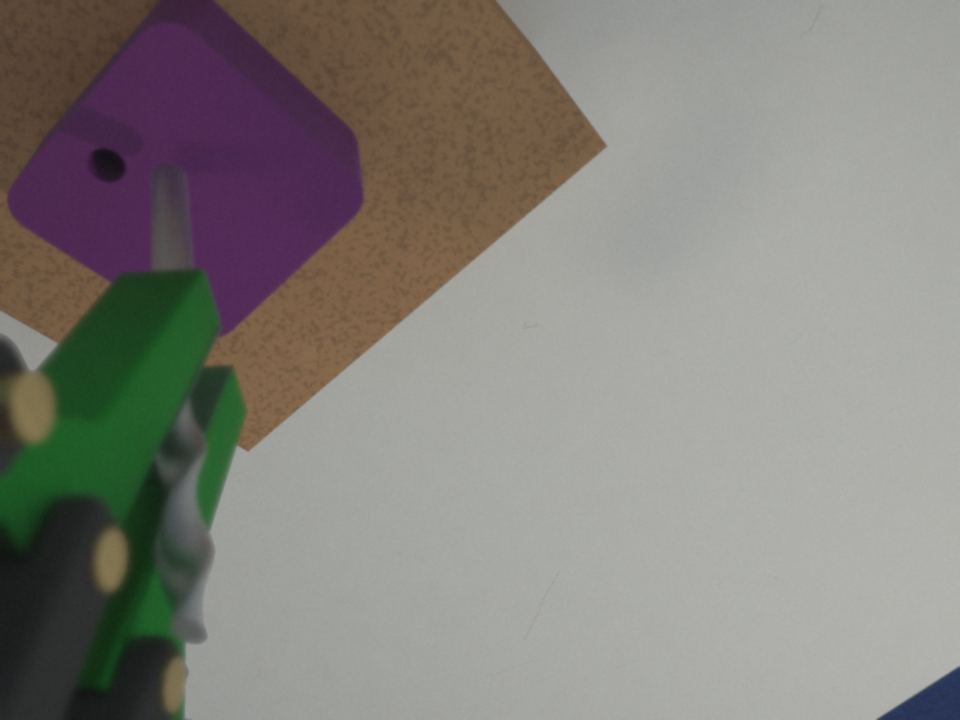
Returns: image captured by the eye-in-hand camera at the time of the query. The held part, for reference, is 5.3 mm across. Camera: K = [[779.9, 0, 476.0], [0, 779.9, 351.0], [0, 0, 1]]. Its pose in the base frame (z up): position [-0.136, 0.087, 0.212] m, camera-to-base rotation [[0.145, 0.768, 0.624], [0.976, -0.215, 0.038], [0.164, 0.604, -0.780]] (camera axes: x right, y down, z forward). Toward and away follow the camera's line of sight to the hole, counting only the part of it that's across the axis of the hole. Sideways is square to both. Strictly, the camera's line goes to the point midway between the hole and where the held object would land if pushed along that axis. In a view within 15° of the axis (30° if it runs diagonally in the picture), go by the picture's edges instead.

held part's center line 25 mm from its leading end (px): (173, 273)
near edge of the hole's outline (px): (112, 150)
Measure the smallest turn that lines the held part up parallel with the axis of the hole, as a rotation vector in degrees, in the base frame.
[7, -8, 0]
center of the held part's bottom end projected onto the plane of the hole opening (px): (173, 161)
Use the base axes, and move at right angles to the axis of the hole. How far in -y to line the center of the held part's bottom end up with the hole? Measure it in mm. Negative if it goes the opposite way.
+10
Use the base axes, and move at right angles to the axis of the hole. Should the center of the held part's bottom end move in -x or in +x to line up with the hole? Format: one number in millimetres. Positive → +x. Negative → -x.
-2
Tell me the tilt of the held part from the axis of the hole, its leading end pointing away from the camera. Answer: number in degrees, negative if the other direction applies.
-1.4
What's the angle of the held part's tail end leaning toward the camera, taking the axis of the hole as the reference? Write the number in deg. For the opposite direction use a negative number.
-1.4
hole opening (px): (106, 165)
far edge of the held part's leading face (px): (164, 186)
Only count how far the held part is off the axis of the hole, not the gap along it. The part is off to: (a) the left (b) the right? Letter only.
b
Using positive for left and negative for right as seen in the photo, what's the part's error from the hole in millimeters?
-9 mm
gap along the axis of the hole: 5 mm
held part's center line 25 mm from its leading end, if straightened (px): (141, 258)
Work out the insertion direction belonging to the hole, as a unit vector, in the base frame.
[0.00, 0.00, -1.00]
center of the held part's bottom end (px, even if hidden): (168, 176)
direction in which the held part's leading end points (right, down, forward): [-0.29, -0.67, 0.68]
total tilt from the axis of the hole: 10.1 degrees
